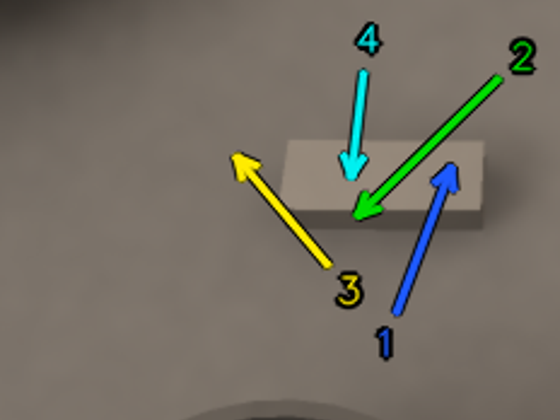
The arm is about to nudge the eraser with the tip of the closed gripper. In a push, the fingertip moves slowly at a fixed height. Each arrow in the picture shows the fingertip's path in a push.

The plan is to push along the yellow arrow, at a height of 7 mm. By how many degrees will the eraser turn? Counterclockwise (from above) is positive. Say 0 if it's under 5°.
-23
